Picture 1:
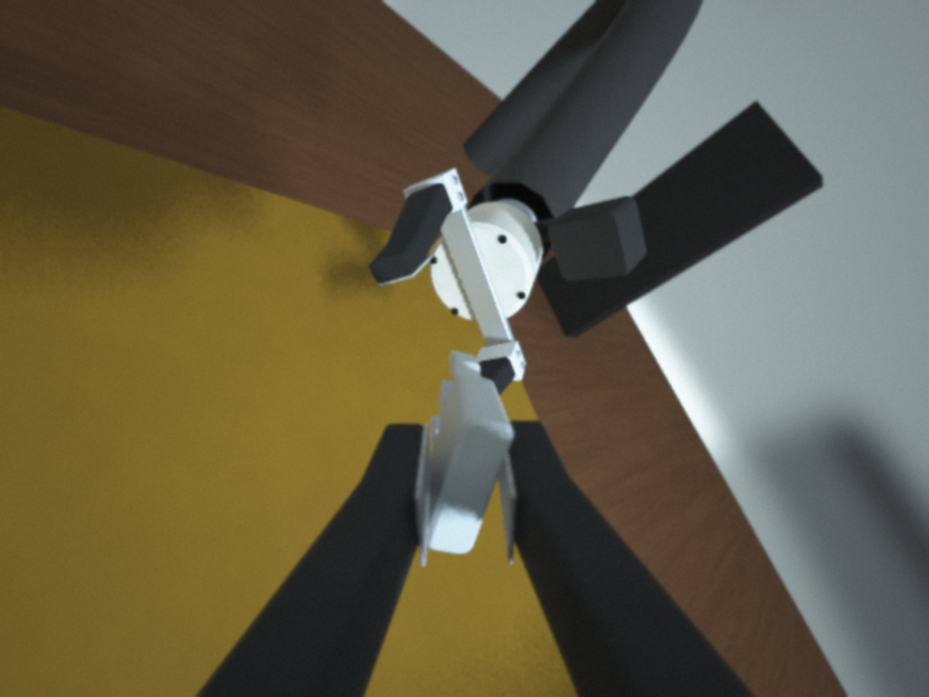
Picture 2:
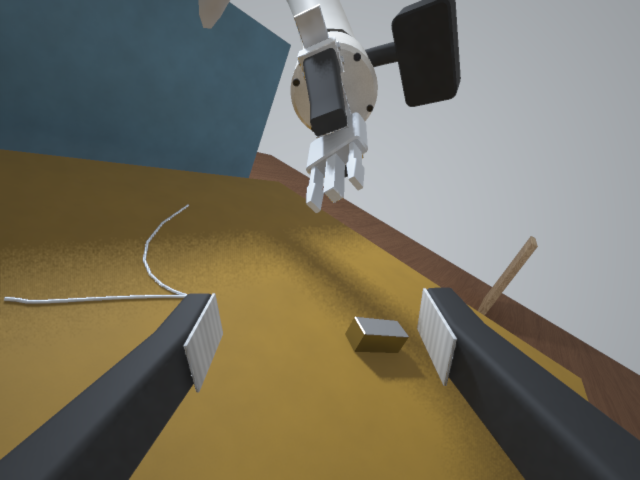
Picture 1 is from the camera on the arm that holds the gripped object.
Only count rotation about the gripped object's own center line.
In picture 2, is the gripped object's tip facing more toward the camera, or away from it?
toward

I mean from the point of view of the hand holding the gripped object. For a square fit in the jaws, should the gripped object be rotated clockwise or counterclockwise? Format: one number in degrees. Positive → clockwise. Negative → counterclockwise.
-18
